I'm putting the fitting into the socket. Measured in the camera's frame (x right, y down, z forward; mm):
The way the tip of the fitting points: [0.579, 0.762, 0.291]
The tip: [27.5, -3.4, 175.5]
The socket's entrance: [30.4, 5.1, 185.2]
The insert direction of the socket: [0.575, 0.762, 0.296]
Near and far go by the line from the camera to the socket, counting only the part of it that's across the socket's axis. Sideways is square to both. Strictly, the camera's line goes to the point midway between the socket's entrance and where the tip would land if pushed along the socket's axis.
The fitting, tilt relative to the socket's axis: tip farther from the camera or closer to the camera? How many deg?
0 degrees
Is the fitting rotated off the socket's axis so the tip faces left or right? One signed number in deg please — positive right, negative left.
0
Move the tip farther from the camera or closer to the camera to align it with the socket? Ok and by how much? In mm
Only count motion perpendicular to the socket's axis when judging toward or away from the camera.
6.3 mm farther
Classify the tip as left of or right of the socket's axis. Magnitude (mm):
3.7 mm right
